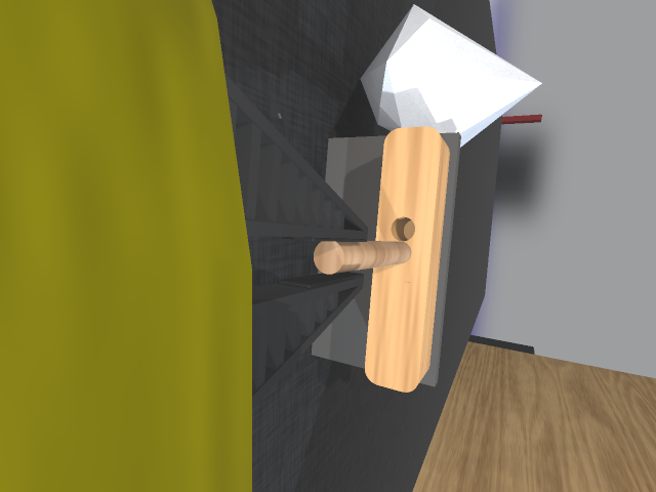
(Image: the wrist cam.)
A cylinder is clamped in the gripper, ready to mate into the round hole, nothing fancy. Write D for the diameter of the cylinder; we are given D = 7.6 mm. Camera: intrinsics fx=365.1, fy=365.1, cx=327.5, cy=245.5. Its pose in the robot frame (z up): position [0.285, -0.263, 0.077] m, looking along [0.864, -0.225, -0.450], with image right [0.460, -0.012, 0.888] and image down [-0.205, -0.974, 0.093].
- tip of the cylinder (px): (400, 252)
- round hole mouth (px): (402, 229)
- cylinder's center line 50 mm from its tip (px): (334, 256)
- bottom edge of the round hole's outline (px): (402, 241)
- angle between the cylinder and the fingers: 2°
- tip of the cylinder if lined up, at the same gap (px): (401, 229)
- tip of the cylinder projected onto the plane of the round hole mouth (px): (401, 252)
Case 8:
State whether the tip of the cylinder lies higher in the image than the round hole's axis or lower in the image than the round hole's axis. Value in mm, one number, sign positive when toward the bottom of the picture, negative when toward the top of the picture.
8.1
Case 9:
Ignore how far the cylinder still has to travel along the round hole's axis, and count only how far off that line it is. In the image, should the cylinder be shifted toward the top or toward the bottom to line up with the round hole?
Toward the top
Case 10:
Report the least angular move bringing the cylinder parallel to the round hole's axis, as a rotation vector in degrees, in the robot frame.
[0, 1, 0]
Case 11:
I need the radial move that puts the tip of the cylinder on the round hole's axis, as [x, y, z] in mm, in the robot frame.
[1.6, 8.0, -0.2]
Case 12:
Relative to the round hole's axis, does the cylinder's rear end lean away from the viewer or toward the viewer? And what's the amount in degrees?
away, 1°
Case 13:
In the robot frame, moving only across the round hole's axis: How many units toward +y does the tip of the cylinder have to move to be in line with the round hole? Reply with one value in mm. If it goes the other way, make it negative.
8.0
